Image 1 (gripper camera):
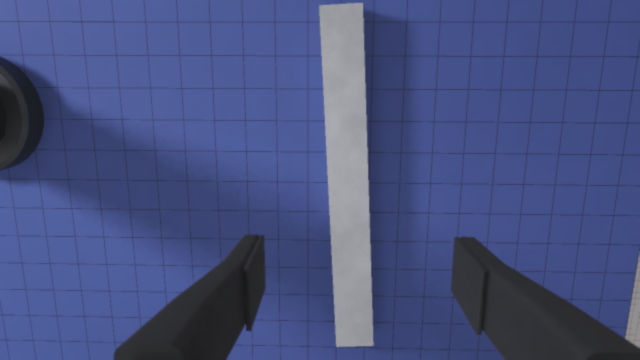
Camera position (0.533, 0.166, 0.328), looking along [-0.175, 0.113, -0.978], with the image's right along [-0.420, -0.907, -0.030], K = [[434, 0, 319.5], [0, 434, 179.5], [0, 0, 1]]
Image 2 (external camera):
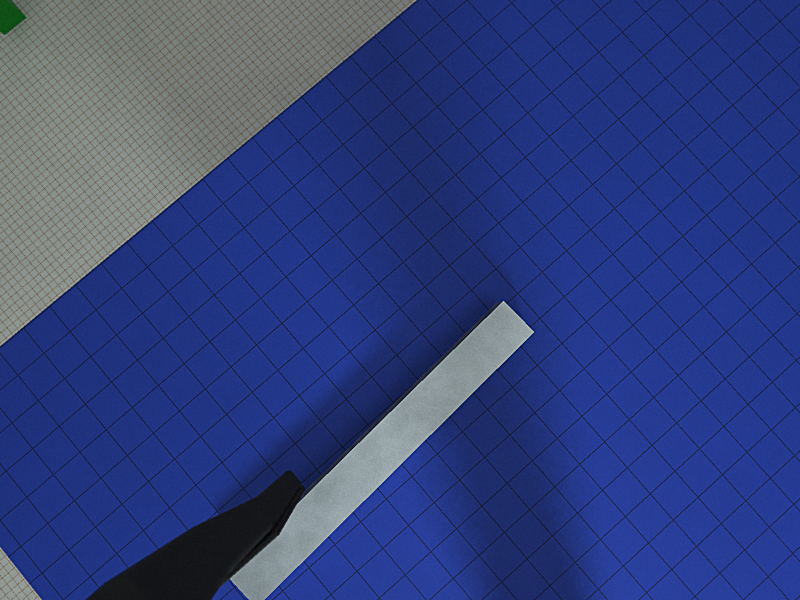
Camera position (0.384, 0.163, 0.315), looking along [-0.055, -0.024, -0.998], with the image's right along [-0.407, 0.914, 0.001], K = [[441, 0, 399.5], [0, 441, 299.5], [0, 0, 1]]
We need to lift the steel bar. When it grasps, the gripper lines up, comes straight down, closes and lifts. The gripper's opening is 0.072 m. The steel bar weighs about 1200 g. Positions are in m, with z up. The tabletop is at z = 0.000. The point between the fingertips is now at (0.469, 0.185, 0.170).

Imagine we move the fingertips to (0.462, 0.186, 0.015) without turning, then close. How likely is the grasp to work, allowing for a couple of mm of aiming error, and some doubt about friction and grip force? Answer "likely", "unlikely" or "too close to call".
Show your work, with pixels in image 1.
Open fingertips: (299, 189) and (396, 189)
Their height above the table: 0.015 m
Way in: clear.
The fingers overlap it by 0.006 m from their tips.
Width at the pads: 0.029 m
Once gripped, the pads press on it head-on.
Weight: about 1200 g
Center of mass: (347, 185), 0.001 m horizontally from the middle of where it's gripped
The pads can hold that.
Answer: likely
